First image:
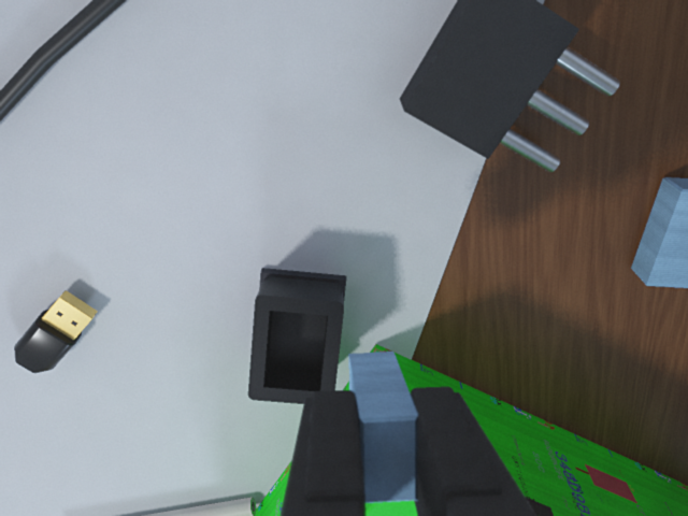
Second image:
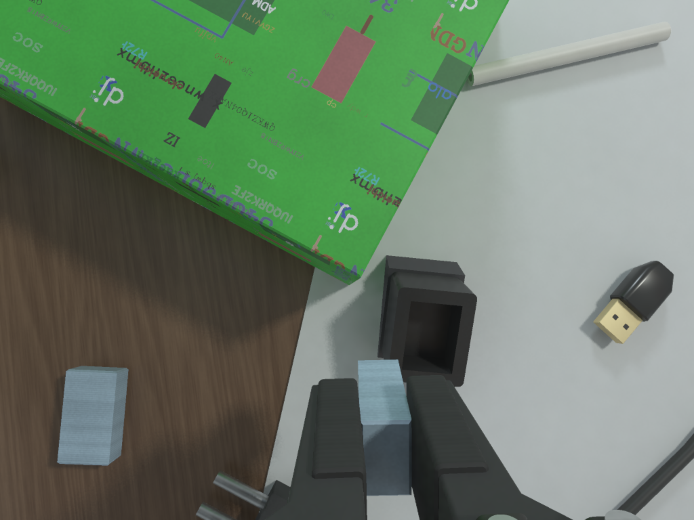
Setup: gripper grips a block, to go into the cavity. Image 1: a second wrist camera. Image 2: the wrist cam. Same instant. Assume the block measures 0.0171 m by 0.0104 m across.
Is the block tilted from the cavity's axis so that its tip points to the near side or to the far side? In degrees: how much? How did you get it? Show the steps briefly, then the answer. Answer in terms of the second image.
If it were straight, the block would be seen about 27° from end-on
It's seen about 26° from end-on
Its rear end leans 27 - 26 = 1° to the near side, so its tip points to the far side
Final answer: Far side, 1°
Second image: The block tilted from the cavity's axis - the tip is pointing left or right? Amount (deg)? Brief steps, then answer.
Tip at [378, 389]
30 mm back along its center line: [385, 455]
If it were straight, that would be at [389, 455]
The difference has a component of 3.5 px left
At about 4.83 px/mm, that's 3.5 / 4.83 = 0.7 mm
Its rear end leans asin(0.7 / 30) = 1° that way, so its tip points right
Final answer: Right, 1°
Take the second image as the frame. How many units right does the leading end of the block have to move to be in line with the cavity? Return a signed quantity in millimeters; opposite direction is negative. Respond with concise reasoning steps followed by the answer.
Tip at [378, 389], cavity at [431, 338]
Gap along the axis ≈ 29.7 mm
Pushed straight in, it lands at [371, 347]
Its miss has a component of 60.5 px left
Scale that way ≈ 3.11 px/mm
Offset = 60.5 / 3.11 = 19.5 mm
Final answer: 19.5
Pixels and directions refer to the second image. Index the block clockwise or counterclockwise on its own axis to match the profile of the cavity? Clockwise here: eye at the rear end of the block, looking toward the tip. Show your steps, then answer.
Across its tip, its midline runs from [360, 389] to [395, 389]
Matched to the cavity, that would run from [361, 387] to [395, 391]
So it's rolled about 7° counterclockwise
Final answer: Clockwise
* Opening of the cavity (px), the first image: [295, 351]
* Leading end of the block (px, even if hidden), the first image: [371, 385]
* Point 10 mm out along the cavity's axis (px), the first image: [293, 365]
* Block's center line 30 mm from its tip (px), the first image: [388, 456]
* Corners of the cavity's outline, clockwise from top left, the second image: [410, 301], [462, 306], [451, 374], [401, 369]
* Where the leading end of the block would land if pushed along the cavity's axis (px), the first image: [363, 341]
